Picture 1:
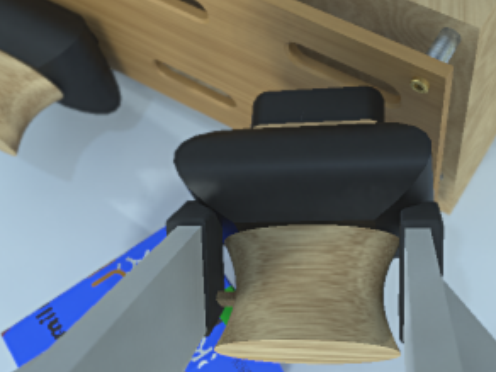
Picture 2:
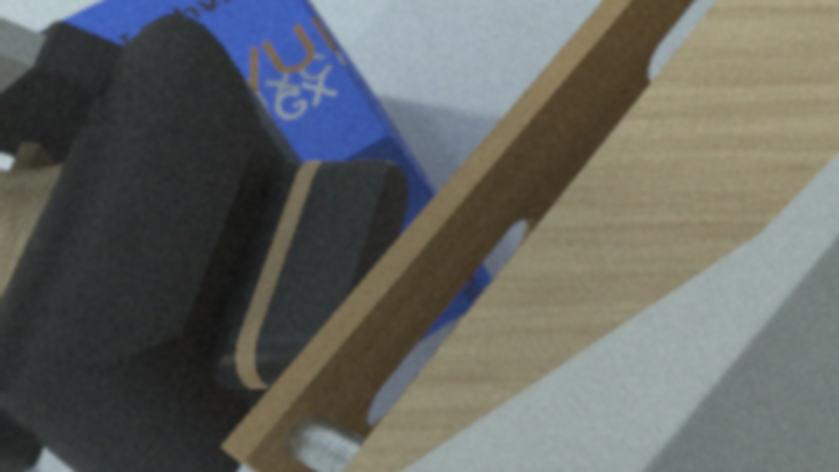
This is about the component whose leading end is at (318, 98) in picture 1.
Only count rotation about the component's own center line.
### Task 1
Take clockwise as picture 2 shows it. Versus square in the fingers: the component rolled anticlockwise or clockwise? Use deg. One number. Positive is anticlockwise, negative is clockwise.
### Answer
-4
